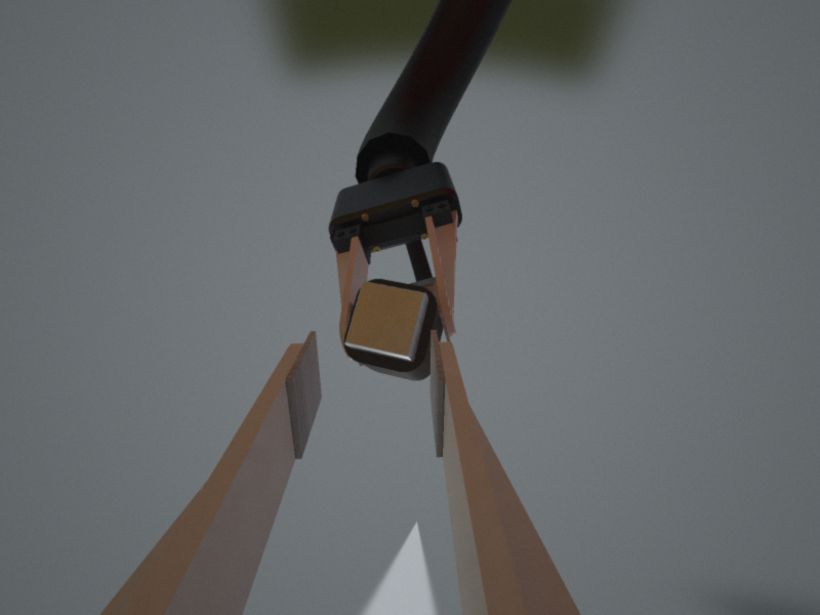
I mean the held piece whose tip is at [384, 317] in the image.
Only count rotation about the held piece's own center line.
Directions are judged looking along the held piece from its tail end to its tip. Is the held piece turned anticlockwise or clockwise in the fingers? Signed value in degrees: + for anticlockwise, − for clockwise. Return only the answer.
25
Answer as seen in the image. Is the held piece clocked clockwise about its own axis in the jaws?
yes
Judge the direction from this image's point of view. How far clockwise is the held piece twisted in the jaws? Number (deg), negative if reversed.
25
